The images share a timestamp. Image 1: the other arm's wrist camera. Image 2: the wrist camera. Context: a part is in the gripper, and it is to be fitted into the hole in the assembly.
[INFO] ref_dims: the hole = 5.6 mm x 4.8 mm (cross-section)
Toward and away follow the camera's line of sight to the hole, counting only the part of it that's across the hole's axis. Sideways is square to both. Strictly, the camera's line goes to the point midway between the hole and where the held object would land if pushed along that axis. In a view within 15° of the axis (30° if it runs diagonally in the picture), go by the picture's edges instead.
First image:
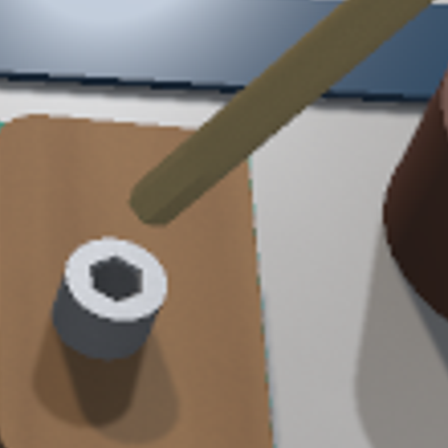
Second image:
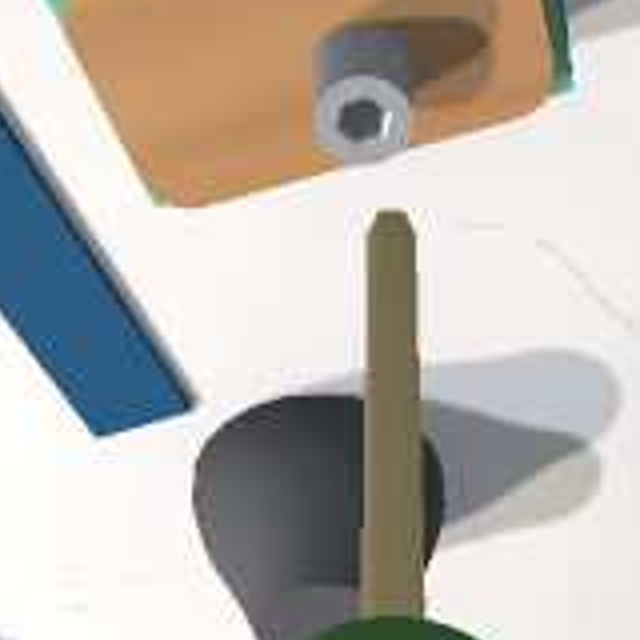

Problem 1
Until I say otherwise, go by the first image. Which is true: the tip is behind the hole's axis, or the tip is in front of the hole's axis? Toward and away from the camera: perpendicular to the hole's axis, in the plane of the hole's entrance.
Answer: in front
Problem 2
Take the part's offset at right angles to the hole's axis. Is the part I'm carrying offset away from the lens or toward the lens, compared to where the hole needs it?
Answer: It's offset toward the lens.
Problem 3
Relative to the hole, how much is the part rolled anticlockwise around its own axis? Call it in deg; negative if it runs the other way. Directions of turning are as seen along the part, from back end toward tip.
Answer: -16.7
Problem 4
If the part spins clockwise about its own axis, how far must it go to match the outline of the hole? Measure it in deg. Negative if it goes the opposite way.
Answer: -16.7
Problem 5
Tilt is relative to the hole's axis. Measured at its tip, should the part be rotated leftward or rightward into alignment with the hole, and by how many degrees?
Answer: Rightward, 21.1°
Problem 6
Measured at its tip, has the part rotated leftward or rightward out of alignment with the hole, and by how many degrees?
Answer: Leftward, 21.1°
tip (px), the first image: x=147, y=207
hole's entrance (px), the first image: x=116, y=278
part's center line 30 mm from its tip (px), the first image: x=339, y=42
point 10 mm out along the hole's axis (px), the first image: x=138, y=221
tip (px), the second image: x=391, y=232
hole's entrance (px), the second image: x=363, y=122
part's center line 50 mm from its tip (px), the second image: x=392, y=492
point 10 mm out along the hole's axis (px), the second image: x=367, y=196
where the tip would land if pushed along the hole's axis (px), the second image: x=384, y=119
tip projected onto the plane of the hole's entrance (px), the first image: x=113, y=295
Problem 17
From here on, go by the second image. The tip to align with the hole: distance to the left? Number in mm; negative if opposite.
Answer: +2.3
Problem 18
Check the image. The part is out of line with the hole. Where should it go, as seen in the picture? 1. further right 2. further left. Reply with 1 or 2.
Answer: 2
